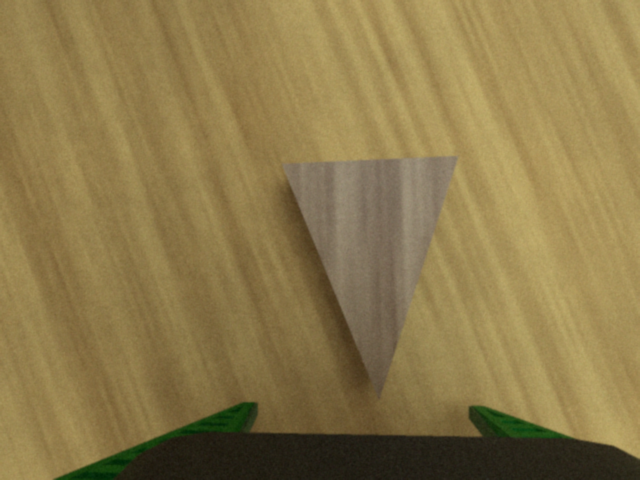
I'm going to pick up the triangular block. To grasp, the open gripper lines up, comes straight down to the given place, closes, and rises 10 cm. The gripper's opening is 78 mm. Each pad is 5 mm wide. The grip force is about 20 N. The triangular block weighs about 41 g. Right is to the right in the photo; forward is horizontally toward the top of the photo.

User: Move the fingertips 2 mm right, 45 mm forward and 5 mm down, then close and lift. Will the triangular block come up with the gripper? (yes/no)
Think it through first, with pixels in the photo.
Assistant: Open fingertips: (265, 287) and (466, 288)
Their height above the table: 12 mm
Way in: clear.
The fingers overlap it by 14 mm from their tips.
Width at the pads: 29 mm
Once gripped, the pads press on it about 20° from head-on.
Weight: about 41 g
Center of mass: (369, 239), 18 mm horizontally from the middle of where it's gripped
The pads can hold that.
Answer: yes

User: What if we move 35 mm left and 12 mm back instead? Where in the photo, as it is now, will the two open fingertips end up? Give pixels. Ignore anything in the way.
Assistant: (166, 439) and (373, 443)

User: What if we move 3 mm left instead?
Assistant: (249, 408) and (459, 411)

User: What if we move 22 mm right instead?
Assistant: (317, 409) and (529, 412)
